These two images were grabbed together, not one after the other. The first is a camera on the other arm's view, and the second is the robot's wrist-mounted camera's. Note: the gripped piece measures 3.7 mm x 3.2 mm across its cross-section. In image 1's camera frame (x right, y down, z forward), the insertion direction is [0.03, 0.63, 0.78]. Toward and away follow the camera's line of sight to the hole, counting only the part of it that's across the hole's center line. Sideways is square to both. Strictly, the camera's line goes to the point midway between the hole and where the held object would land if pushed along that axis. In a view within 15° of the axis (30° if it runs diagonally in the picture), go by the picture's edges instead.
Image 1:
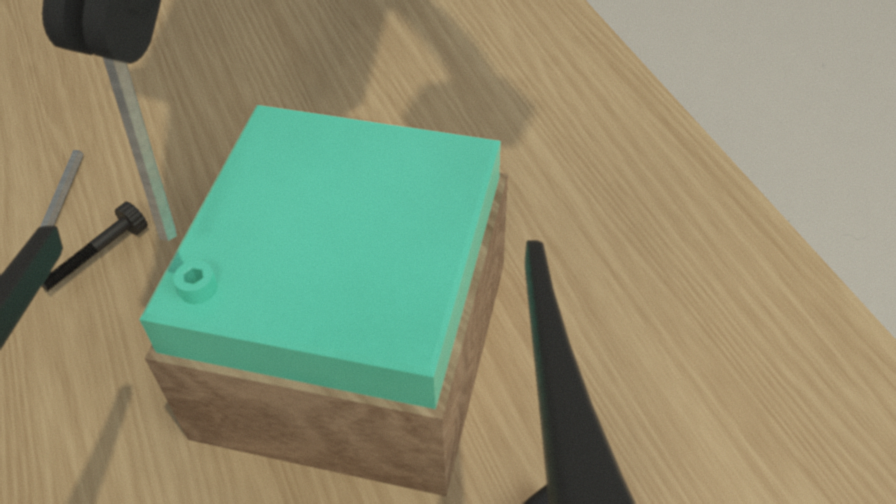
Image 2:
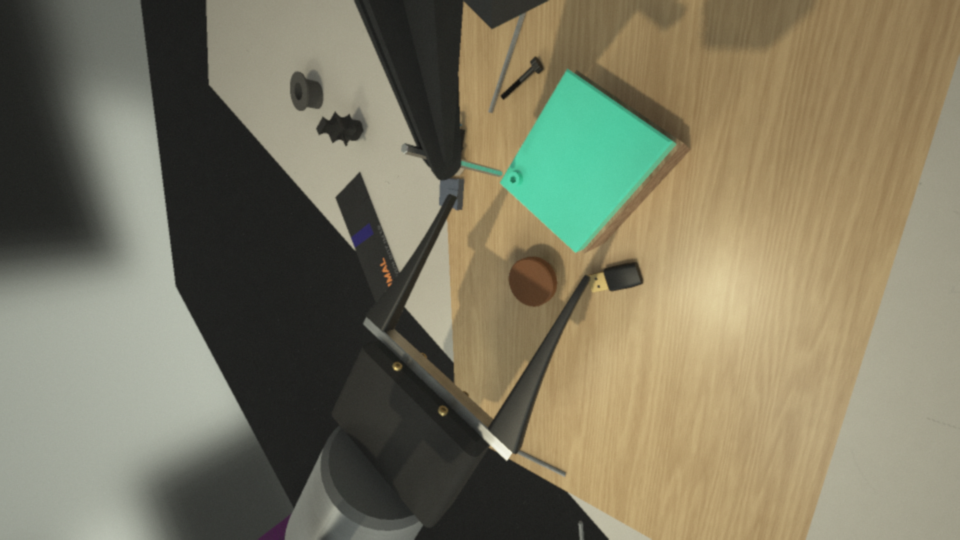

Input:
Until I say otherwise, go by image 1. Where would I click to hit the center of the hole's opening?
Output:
(193, 275)
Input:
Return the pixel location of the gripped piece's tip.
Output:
(168, 235)
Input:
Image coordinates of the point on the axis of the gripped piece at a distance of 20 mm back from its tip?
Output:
(143, 153)
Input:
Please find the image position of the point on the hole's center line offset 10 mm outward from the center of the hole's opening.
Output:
(180, 244)
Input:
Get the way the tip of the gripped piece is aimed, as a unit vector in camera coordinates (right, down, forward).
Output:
[0.01, 0.72, 0.70]
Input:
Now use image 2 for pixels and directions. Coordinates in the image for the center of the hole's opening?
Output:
(513, 179)
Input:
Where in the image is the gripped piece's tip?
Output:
(500, 173)
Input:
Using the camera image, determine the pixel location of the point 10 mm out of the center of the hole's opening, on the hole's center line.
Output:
(503, 179)
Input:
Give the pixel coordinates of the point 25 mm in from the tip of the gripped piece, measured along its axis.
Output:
(472, 166)
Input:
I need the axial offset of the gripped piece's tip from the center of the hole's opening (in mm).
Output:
10.3
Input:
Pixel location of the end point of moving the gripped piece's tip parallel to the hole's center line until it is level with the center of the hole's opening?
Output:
(510, 174)
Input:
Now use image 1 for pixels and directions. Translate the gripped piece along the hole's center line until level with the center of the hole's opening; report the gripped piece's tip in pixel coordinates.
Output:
(181, 268)
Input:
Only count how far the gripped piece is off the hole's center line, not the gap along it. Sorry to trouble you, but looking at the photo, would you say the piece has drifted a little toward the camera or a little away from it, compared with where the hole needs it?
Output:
away
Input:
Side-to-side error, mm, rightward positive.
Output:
-1.5 mm
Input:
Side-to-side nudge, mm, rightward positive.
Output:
1.5 mm
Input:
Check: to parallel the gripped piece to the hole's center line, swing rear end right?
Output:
no
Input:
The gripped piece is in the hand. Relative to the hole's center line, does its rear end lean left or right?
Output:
right
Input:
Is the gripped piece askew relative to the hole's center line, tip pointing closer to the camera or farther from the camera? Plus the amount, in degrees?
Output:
6 degrees closer
